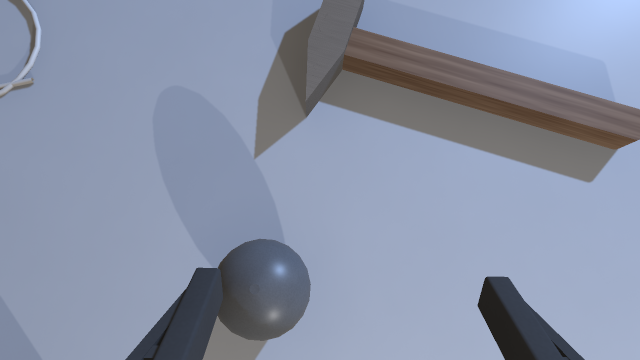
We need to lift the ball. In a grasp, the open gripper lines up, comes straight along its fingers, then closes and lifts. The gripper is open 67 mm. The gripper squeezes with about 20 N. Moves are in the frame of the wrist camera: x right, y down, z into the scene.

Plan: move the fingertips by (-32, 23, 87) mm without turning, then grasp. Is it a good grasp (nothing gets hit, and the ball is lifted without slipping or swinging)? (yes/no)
no
